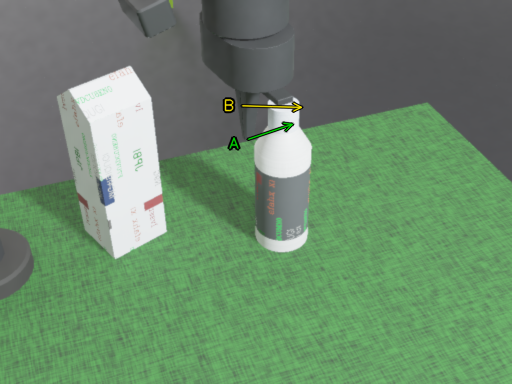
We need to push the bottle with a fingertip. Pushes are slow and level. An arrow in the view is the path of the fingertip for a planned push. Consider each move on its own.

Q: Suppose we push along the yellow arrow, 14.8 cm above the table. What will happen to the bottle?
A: It starts to tip over.

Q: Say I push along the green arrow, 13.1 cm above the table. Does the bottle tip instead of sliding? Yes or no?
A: Yes
